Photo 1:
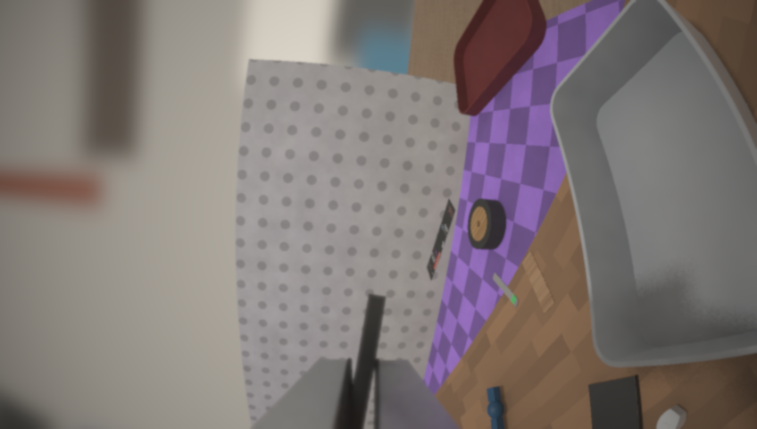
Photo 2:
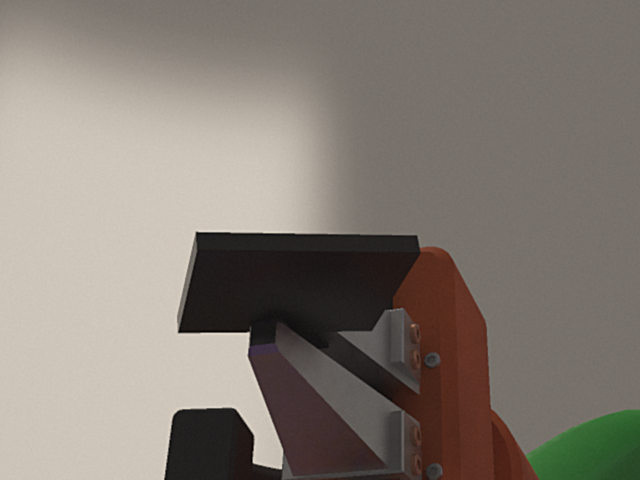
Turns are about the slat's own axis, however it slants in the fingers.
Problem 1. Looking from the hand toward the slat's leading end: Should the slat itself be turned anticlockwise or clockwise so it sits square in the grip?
Anticlockwise
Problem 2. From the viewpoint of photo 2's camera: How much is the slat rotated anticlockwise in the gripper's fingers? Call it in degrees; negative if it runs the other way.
9.3
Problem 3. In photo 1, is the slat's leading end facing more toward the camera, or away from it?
Away
